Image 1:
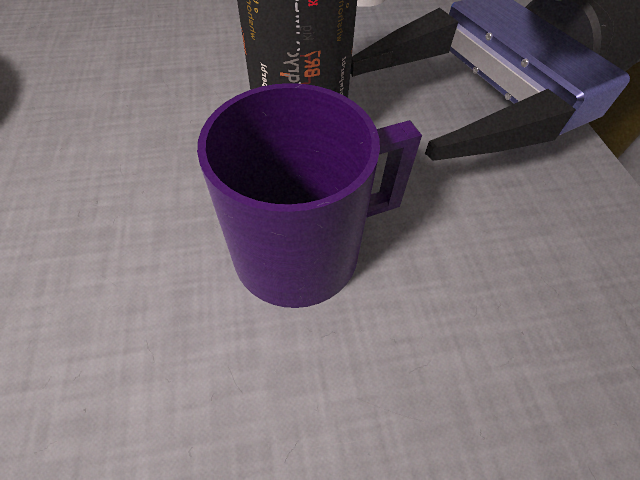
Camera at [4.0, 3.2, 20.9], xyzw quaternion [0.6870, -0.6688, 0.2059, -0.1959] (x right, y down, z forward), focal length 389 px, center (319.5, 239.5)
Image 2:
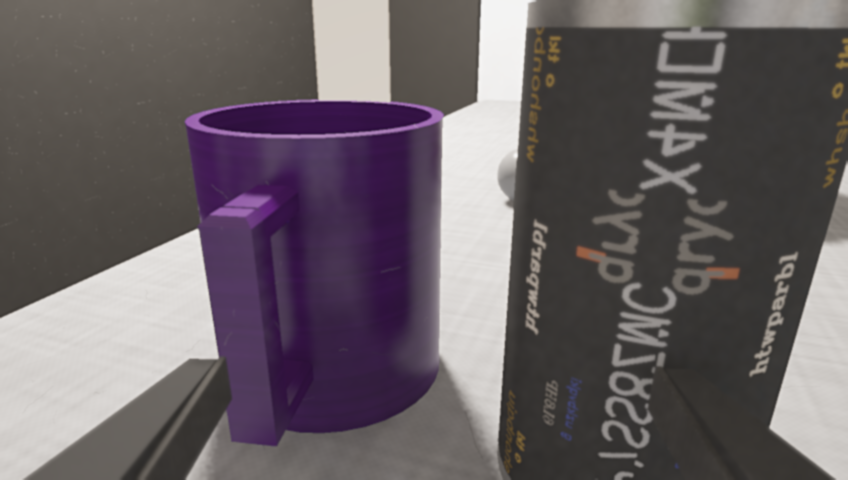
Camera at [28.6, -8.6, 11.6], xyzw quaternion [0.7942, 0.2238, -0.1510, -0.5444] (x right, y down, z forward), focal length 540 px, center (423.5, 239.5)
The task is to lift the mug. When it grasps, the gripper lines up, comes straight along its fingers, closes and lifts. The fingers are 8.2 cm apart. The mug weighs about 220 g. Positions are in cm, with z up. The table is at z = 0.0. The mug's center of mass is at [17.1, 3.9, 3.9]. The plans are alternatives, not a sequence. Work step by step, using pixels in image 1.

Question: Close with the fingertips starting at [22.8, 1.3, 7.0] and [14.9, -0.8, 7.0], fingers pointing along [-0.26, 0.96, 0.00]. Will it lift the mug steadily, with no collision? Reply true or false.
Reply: Open fingertips: [354, 96] and [406, 209]
Their height above the table: 7.0 cm
Way in: clear.
The fingers overlap it by 2.0 cm from their tips.
Width at the pads: 1.4 cm
Once gripped, the pads press on it head-on.
Weight: about 220 g
Center of mass: [304, 209]
The pads can hold that.
Answer: true

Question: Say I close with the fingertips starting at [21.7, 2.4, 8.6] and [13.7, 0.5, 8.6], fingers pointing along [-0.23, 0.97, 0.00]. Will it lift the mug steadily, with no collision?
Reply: Open fingertips: [337, 82] and [385, 207]
Their height above the table: 8.6 cm
Way in: clear.
The fingers overlap it by 0.7 cm from their tips.
They meet a corner or a slope.
That's too steep for friction to hold.
Answer: No

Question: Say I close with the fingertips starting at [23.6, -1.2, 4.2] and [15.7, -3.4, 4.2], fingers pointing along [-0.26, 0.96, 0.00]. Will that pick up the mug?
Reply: Open fingertips: [390, 126] and [443, 230]
Their height above the table: 4.2 cm
Way in: clear.
Between the pads: nothing. They close 0.7 cm short of it.
Answer: No
